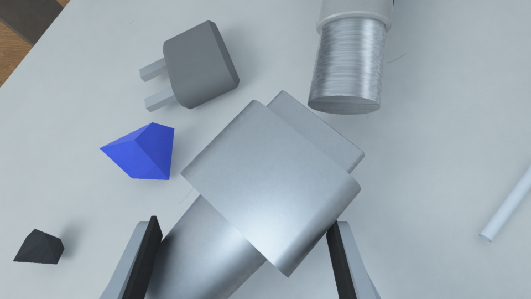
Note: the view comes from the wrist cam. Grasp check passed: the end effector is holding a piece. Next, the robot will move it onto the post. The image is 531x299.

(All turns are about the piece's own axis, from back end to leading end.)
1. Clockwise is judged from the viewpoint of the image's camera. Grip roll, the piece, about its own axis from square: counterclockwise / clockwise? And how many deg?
counterclockwise, 5°
